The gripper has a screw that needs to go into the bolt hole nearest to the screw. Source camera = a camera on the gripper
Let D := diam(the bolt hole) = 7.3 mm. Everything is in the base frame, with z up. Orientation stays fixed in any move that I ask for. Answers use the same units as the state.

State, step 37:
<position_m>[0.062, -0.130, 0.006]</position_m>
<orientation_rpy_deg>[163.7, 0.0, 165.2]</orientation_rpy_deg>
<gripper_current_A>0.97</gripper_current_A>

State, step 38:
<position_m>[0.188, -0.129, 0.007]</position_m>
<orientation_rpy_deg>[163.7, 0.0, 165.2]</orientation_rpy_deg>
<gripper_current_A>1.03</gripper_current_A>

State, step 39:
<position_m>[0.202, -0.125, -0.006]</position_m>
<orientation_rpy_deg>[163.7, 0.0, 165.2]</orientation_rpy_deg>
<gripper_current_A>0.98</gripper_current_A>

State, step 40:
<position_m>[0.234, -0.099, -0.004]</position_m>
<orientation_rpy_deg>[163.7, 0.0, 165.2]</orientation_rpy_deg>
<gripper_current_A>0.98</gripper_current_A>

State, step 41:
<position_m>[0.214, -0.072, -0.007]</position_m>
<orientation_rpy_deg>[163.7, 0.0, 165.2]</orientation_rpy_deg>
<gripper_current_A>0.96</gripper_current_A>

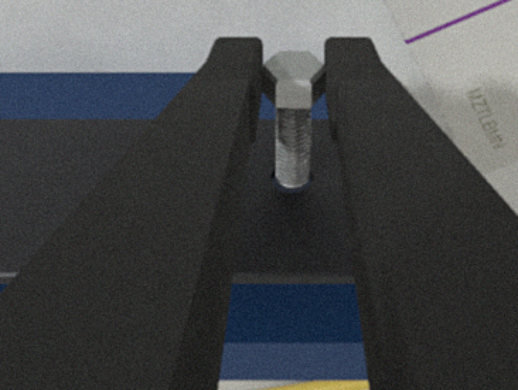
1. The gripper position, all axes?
[0.214, -0.072, -0.007]
